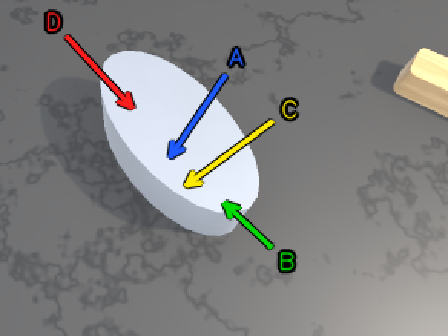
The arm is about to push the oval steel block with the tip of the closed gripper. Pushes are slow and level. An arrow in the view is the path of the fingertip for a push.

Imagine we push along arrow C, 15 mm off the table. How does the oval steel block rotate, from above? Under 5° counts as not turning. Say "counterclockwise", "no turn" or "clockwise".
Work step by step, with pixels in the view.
The push goes from (271, 122) to (186, 185).
In the view, it goes mostly left.
The center of mass is at (172, 143).
The push's line passes below the center of mass.
Pushing left, below the center of mass, turns it clockwise.
Answer: clockwise
